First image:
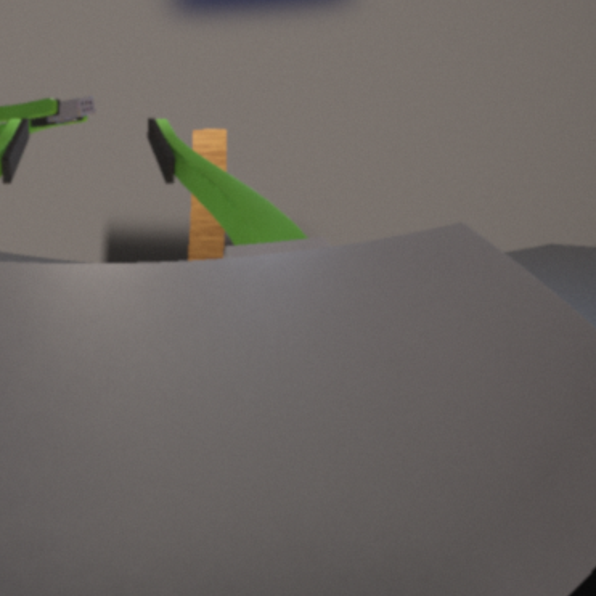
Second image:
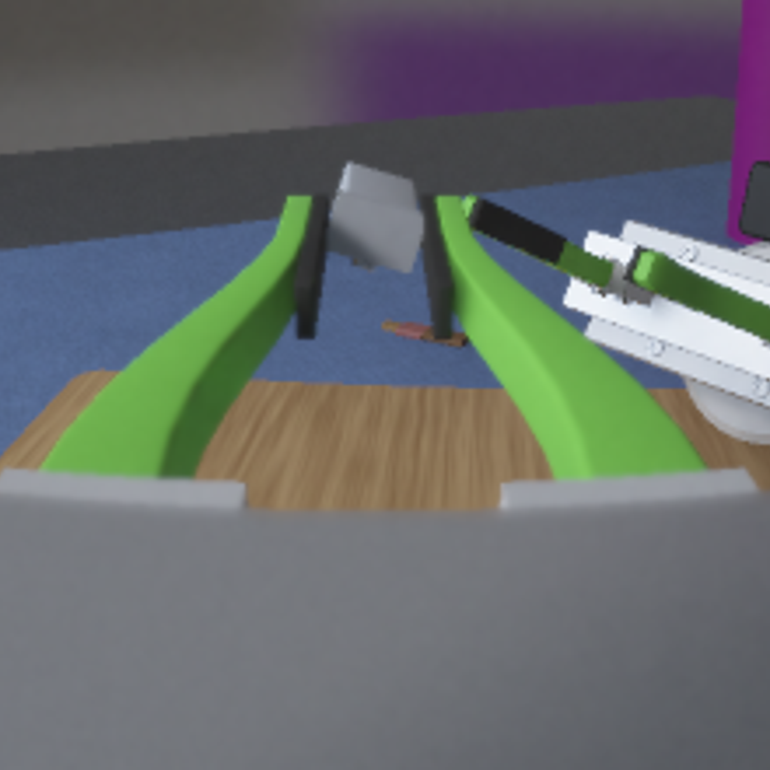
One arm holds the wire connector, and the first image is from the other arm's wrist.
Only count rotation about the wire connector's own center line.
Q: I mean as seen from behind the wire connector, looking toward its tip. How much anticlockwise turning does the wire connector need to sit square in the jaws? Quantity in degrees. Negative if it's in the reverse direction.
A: 17

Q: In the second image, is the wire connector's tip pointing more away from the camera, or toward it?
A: away
